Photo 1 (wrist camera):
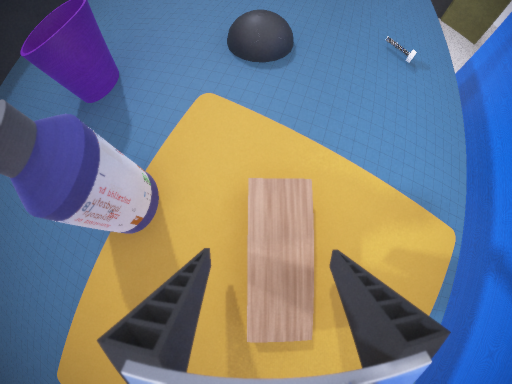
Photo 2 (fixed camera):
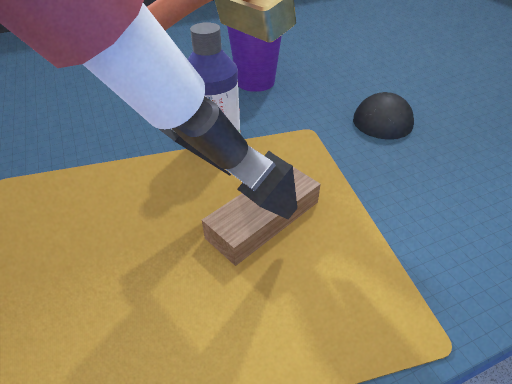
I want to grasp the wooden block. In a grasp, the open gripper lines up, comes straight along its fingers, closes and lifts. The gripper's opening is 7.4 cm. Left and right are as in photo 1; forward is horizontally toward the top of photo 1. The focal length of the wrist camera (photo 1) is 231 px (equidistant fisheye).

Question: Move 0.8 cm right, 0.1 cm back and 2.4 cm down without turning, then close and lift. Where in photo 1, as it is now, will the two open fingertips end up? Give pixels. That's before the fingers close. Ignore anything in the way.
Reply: (228, 256) and (331, 256)

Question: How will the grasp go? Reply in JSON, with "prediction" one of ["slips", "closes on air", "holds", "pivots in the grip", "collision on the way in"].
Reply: {"prediction": "holds"}

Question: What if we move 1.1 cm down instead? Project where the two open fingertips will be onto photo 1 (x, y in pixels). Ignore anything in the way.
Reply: (213, 256) and (325, 257)

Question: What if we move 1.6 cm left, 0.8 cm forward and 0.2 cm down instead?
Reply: (186, 242) and (304, 245)

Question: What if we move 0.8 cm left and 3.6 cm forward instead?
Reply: (200, 198) and (317, 200)
